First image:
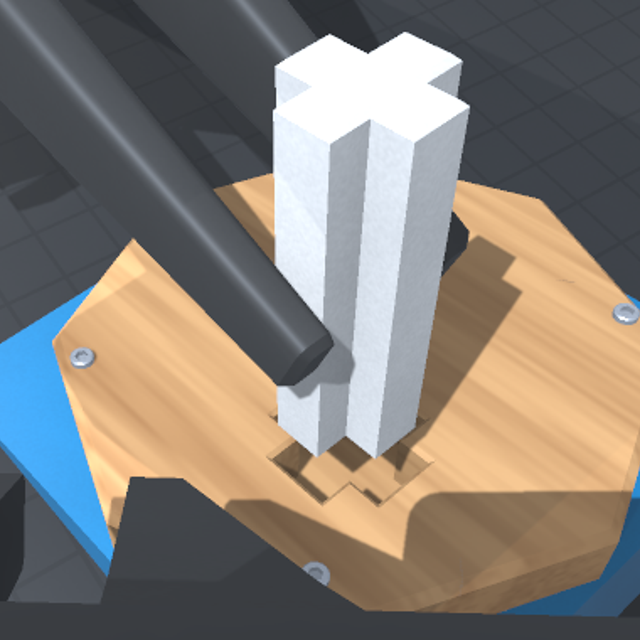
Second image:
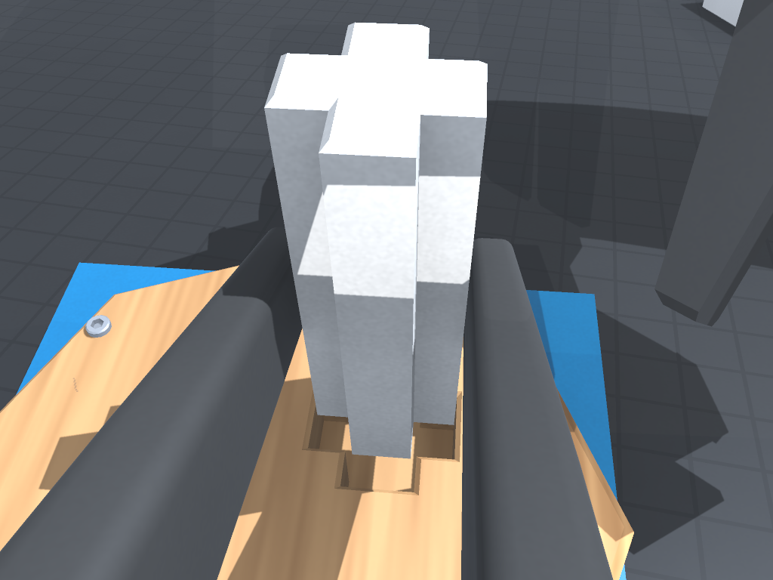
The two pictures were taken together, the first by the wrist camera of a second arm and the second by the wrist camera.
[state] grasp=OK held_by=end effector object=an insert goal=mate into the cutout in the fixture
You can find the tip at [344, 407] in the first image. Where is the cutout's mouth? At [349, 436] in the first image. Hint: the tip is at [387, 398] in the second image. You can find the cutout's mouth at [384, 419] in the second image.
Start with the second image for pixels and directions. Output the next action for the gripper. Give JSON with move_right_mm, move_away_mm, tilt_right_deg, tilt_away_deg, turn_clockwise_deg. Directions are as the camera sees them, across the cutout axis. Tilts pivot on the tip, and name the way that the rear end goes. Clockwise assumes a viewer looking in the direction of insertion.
{"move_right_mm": -0.8, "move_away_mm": 0.8, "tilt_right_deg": 0, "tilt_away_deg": 0, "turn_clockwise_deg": 0}
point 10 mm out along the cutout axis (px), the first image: [351, 403]
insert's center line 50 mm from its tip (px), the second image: [381, 190]
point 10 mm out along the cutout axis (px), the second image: [383, 391]
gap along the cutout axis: 9 mm
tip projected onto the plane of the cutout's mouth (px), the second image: [388, 423]
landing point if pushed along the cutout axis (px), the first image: [342, 437]
